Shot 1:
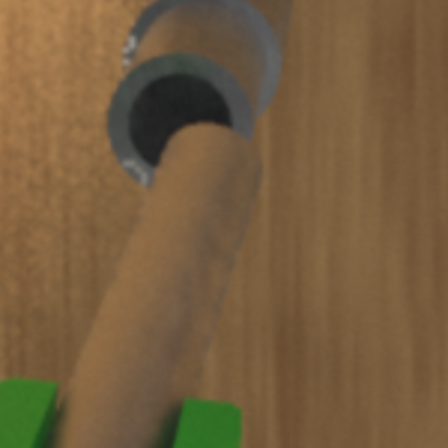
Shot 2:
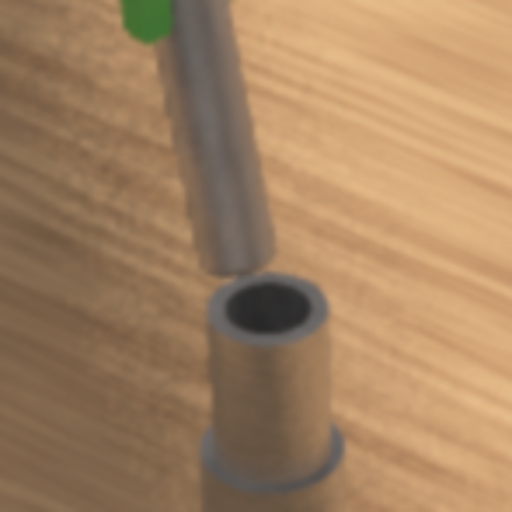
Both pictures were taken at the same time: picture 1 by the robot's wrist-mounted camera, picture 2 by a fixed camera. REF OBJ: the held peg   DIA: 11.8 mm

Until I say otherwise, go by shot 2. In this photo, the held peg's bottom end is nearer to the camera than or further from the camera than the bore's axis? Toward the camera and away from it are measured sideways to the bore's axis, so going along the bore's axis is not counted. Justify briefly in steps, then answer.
Shot 2: tip at (240, 267), bore at (268, 308)
Shot 1: tip at (215, 157), bore at (180, 124)
Let g be the gap along the axis, d the offset away from shot 2's camera, and s the offset to the right in shot 2
s ≈ -3.8 mm
In shot 2 it looks 6.0 mm out along the axis: 0.8 g + 0.6 d = 6.0
In shot 1 it looks 2.2 mm out along the axis: 0.33 g + 0.81 d - 0.48 s = 2.2
Solving: g = 10.3 mm, d = -3.7 mm
So: Nearer
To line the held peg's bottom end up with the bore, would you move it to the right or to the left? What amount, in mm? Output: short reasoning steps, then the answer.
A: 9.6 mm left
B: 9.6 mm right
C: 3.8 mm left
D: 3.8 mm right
Tip at (240, 267), bore at (268, 308)
Gap along the axis ≈ 10.3 mm
Pushed straight in, it lands at (242, 325)
Its miss has a component of 26.1 px to the left
Scale that way ≈ 6.8 px/mm
Offset = 26.1 / 6.8 = 3.8 mm
So: D
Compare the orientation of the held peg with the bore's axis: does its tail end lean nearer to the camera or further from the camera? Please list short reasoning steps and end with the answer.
If it were straight, the held peg would be seen about 54° from end-on
It's seen about 73° from end-on
Its tail end leans 73 - 54 = 19° further from the camera, so its tip points nearer to the camera
So: Further
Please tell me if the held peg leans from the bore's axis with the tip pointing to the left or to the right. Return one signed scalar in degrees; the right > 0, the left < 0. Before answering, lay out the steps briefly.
Tip at (240, 267)
30 mm back along its center line: (199, 66)
If it were straight, that would be at (234, 91)
The difference has a component of 34.3 px to the left
At about 7.15 px/mm, that's 34.3 / 7.15 = 4.8 mm
Its tail end leans asin(4.8 / 30) = 9° that way, so its tip points to the right
So: +9
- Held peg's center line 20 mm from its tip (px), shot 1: (172, 279)
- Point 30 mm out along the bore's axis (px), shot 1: (146, 217)
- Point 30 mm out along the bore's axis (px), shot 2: (263, 137)
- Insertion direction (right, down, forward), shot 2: [0.00, 0.73, 0.69]
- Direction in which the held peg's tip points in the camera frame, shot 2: [0.17, 0.89, 0.42]
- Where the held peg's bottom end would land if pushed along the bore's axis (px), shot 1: (223, 128)
